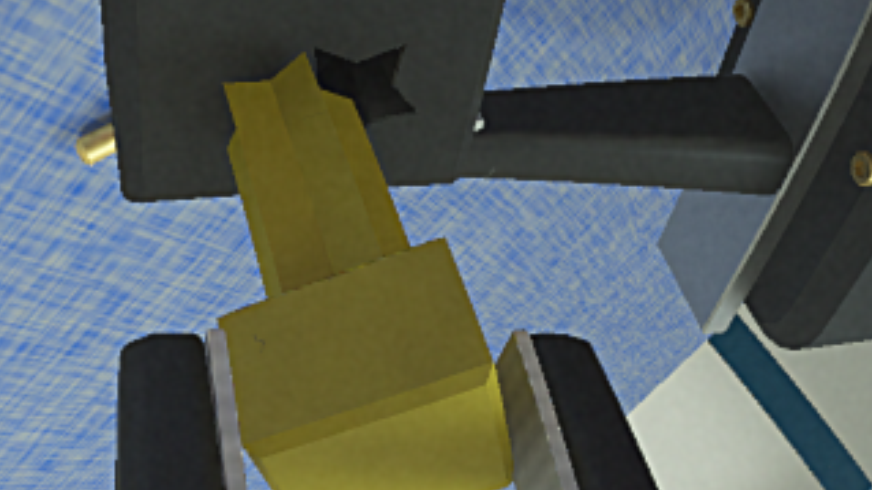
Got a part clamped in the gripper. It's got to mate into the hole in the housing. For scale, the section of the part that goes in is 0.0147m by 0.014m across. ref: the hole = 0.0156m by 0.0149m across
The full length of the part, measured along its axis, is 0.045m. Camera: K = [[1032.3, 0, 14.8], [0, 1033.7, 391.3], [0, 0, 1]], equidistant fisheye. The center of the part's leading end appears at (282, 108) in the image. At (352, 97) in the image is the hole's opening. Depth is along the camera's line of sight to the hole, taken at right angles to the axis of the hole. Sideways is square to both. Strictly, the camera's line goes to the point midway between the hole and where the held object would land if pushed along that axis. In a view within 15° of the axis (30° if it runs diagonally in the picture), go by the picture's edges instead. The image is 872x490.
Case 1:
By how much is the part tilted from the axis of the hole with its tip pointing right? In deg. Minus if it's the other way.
-1.3
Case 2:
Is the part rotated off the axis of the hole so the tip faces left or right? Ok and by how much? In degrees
Left, 1.3 degrees
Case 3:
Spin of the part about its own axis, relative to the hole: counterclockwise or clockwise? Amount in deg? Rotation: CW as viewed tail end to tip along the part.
Counterclockwise, 22.5 degrees
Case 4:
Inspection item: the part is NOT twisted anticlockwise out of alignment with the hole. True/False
False
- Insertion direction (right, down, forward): [-0.02, -0.82, 0.58]
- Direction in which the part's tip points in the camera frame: [-0.04, -0.81, 0.58]
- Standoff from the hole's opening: 2 mm
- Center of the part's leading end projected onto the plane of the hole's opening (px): (279, 98)
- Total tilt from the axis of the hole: 1.4 degrees
